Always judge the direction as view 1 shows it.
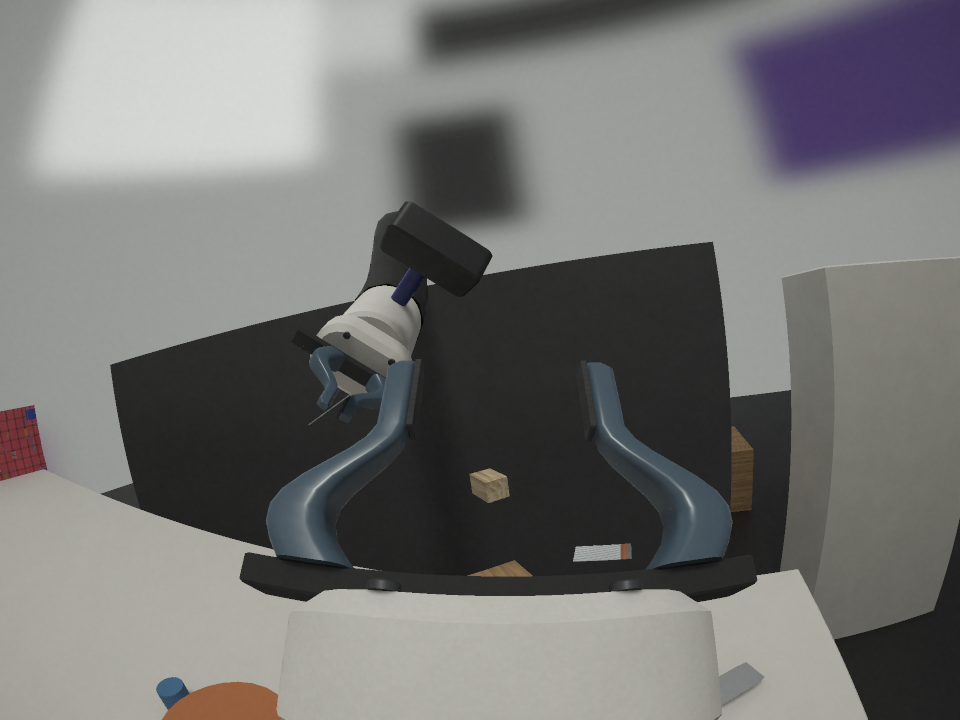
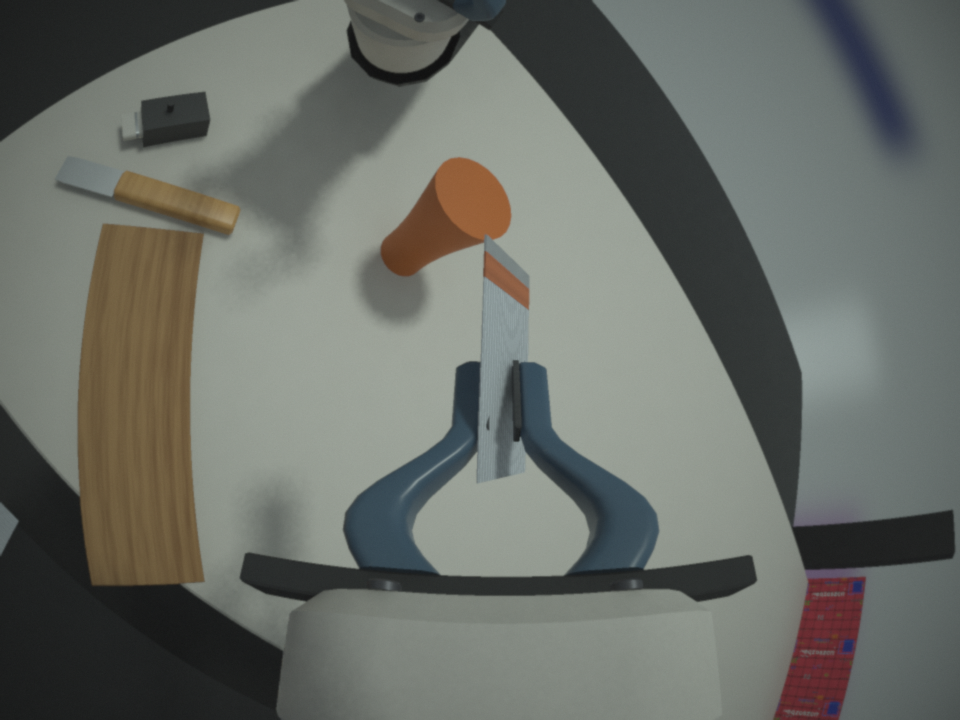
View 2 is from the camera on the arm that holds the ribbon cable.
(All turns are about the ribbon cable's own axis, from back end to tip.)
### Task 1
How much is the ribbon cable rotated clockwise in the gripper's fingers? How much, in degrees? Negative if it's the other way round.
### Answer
+24
